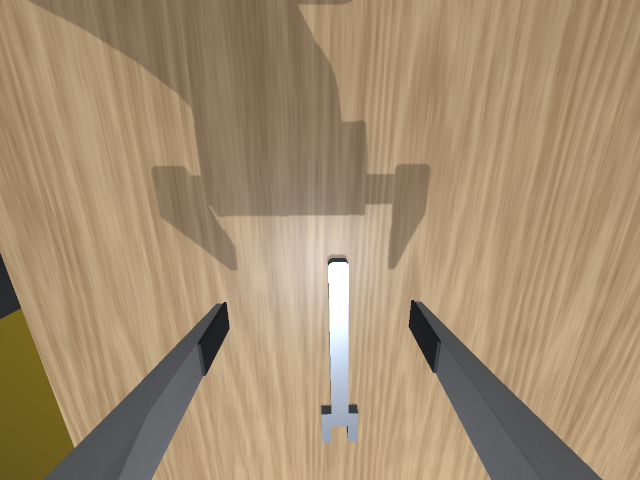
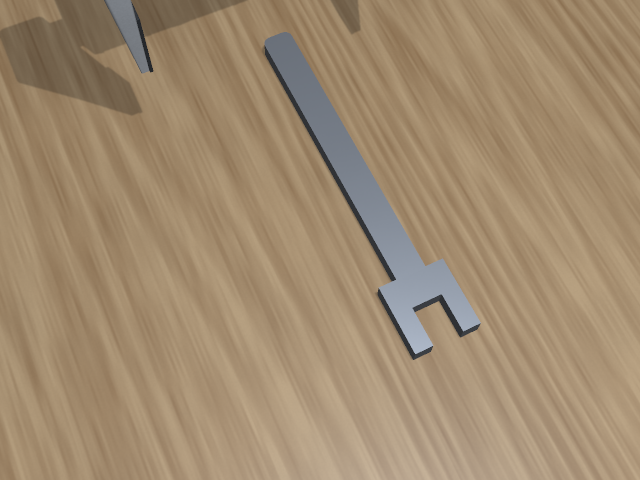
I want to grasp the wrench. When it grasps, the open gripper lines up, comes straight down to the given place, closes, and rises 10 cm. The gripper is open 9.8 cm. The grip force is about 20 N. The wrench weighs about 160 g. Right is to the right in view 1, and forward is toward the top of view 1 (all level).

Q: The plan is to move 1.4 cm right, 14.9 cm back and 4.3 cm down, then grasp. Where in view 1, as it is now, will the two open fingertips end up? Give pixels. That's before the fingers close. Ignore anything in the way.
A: (278, 438) and (392, 436)

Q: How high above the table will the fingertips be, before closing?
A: 0.3 cm

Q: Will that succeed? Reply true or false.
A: true
